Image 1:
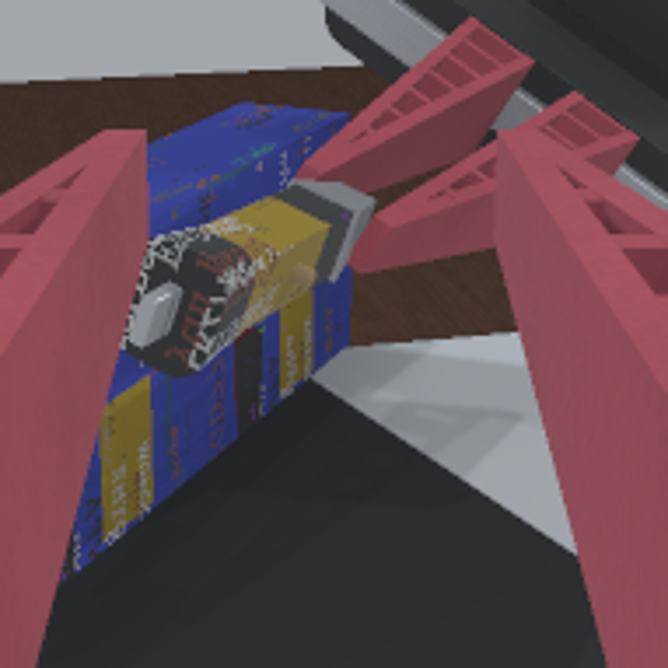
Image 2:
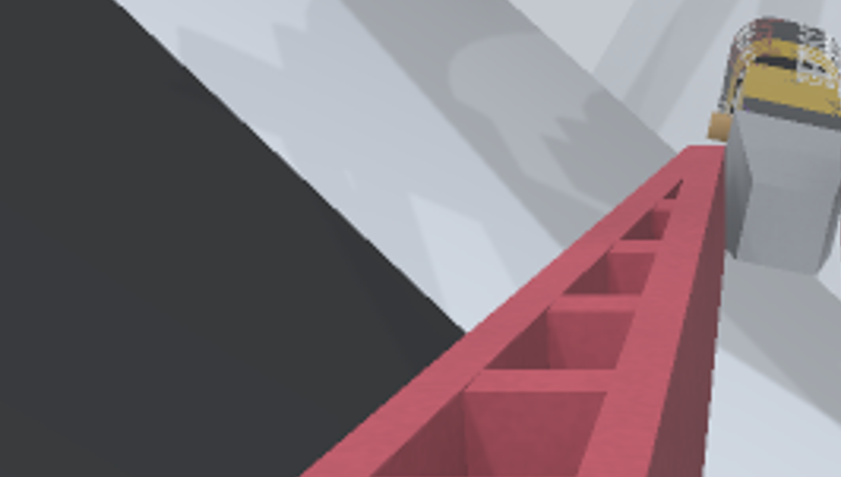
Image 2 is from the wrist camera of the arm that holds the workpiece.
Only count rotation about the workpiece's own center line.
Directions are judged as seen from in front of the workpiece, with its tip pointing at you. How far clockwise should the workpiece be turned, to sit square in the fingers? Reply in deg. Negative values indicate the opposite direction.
13
